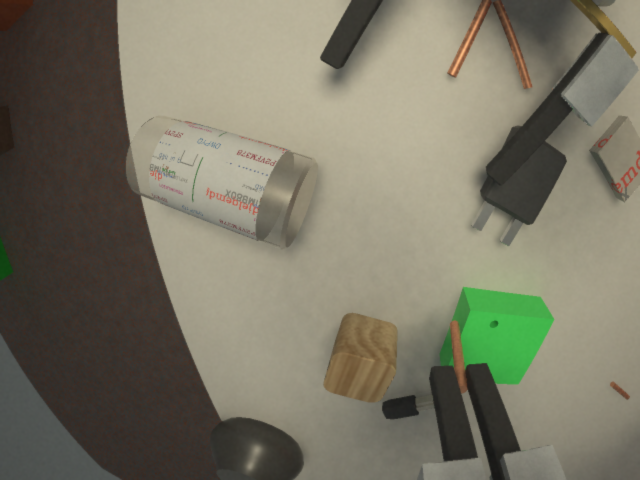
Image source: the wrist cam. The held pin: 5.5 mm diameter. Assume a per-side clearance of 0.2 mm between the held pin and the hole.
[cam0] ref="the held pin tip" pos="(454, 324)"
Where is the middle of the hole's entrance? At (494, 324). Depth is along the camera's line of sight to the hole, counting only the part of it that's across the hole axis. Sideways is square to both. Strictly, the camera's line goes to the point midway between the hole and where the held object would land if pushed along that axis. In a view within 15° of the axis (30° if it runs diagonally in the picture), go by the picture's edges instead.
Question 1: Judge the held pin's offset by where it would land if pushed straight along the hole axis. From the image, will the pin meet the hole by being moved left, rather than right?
No
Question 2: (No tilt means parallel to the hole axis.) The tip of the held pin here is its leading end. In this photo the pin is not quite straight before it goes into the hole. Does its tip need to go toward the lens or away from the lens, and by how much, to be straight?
Toward the lens, 3.0°
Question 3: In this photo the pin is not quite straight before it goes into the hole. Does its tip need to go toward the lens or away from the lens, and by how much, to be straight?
Toward the lens, 3.0°
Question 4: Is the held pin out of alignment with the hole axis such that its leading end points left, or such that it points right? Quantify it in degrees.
2.3° right
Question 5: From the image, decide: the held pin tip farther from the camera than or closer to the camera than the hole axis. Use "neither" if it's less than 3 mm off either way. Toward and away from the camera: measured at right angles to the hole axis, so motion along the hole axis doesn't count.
closer
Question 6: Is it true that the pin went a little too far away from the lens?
No
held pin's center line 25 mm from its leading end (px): (457, 352)
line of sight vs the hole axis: 41.6°
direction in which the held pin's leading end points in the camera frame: [0.27, -0.36, 0.89]
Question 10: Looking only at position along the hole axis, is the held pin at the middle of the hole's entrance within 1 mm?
no
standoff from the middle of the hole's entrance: 6.5 mm
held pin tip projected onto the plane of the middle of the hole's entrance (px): (452, 317)
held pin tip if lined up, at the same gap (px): (496, 330)
